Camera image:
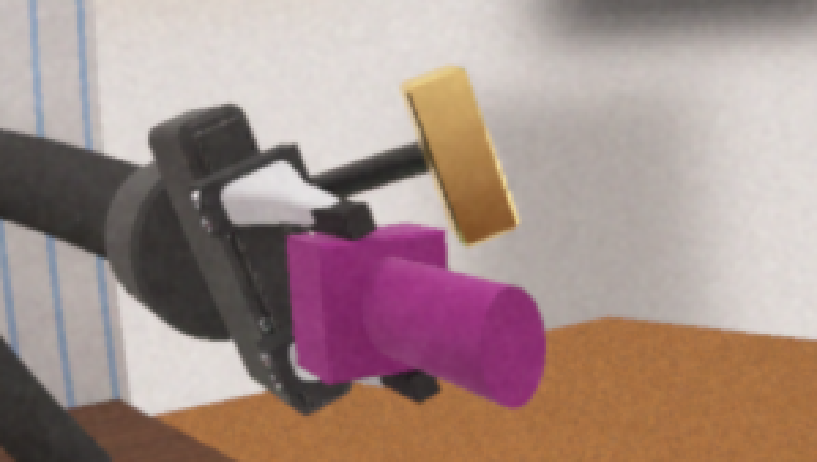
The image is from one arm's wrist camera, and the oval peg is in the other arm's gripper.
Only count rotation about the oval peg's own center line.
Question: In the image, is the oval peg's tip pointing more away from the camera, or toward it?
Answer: Toward
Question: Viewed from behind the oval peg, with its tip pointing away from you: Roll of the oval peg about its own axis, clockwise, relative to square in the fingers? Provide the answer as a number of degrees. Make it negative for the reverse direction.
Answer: -19
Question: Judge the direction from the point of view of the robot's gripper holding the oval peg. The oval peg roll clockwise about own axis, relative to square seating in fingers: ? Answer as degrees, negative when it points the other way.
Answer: -19
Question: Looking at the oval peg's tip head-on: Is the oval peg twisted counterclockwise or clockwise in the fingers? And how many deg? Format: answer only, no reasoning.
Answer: Clockwise, 19 degrees
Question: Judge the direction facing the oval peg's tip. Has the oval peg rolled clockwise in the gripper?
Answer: Yes
